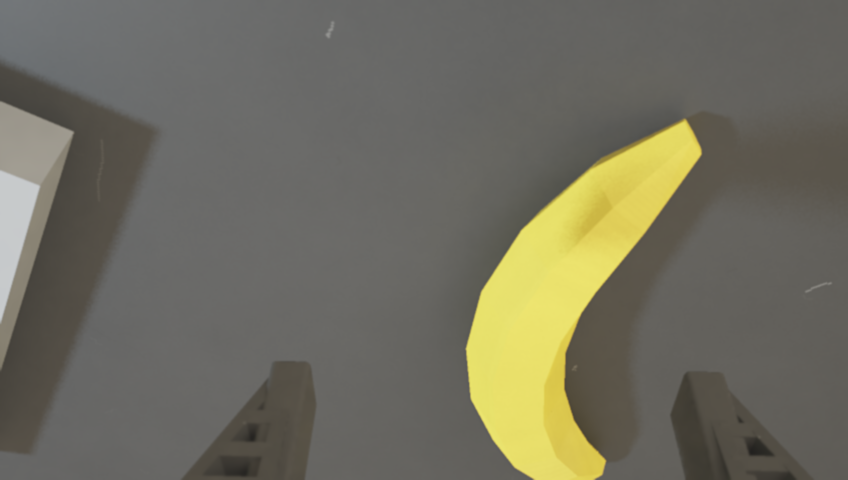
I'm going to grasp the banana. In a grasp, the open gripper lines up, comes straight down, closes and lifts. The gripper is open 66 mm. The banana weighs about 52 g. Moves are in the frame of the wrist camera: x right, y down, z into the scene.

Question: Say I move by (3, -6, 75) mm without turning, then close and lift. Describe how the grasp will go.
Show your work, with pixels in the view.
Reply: Open fingertips: (363, 312) and (603, 318)
Their height above the table: 6 mm
Way in: clear.
The fingers overlap it by 18 mm from their tips.
Width at the pads: 26 mm
Once gripped, the pads press on it head-on.
Weight: about 52 g
Center of mass: (544, 349), 11 mm horizontally from the middle of where it's gripped
The pads can hold that.
Answer: It's held firmly, and lifts cleanly.

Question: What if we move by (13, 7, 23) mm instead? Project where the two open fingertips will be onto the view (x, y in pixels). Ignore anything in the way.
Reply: (388, 398) and (701, 406)
